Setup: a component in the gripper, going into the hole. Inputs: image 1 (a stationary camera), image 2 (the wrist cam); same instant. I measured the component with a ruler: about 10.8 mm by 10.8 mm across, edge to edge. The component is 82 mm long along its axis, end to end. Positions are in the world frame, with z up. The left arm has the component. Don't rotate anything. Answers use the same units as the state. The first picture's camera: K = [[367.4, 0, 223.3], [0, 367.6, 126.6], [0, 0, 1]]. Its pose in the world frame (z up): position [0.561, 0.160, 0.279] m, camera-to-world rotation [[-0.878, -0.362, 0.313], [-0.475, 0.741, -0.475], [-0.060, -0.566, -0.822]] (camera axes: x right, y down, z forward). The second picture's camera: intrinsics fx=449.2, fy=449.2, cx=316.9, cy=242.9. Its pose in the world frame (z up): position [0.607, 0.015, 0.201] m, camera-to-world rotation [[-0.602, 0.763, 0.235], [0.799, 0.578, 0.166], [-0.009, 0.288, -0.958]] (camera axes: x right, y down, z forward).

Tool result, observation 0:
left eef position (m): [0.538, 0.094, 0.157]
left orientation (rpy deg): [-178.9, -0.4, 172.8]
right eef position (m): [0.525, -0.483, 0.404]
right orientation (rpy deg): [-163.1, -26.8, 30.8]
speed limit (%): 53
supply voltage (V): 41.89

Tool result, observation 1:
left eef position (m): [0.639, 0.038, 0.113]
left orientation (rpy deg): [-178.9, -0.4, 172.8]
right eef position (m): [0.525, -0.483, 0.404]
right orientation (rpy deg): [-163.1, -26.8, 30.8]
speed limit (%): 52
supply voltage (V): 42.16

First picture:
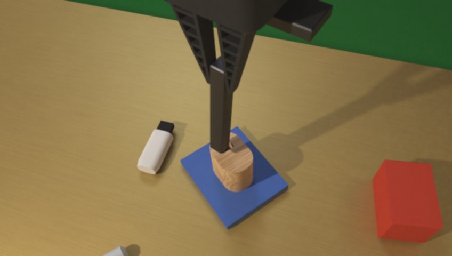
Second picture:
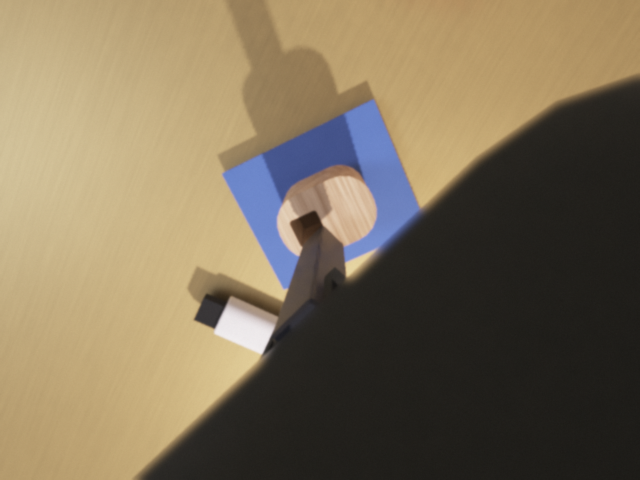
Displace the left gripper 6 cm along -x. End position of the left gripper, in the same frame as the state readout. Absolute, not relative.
[0.579, 0.038, 0.113]
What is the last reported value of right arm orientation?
[-163.1, -26.8, 30.8]
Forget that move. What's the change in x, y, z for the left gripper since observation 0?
[0.101, -0.056, -0.044]
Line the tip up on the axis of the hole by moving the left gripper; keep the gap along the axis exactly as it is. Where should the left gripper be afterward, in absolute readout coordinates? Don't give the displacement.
[0.639, 0.031, 0.113]
